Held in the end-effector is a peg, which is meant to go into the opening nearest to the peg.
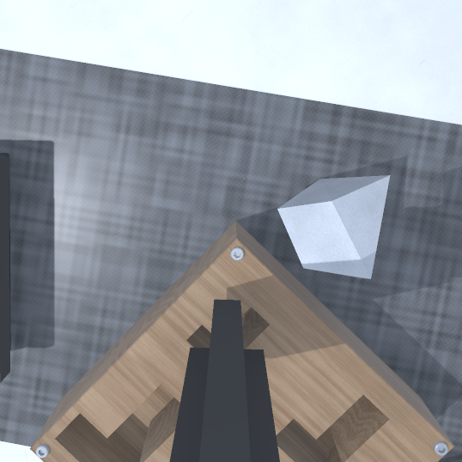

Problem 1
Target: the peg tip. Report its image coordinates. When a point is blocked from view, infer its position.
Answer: (226, 334)
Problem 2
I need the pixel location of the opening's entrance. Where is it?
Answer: (235, 340)
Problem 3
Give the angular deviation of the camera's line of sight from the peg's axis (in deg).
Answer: 25.2
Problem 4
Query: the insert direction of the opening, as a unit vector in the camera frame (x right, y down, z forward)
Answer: [0.04, -0.06, 1.00]
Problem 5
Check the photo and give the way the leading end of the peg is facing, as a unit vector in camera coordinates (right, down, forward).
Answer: [0.04, -0.06, 1.00]
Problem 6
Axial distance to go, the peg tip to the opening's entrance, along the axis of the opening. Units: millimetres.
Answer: 10.1 mm
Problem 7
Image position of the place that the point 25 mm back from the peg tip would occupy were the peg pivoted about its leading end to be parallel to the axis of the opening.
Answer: (226, 359)
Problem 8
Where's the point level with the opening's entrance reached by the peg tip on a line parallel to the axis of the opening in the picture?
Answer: (227, 325)
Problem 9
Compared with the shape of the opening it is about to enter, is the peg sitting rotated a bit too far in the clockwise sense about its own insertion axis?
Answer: No
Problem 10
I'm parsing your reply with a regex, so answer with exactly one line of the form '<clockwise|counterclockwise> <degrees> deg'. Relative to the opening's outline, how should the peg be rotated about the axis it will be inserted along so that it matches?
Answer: clockwise 43.0 deg
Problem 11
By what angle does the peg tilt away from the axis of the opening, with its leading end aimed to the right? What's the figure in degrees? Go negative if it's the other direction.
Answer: 0.0
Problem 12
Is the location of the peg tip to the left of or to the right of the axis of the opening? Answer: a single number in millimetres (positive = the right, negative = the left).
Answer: -4.7
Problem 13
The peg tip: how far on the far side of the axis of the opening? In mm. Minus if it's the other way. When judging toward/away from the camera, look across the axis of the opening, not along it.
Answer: -7.8
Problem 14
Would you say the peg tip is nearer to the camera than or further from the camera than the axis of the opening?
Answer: nearer
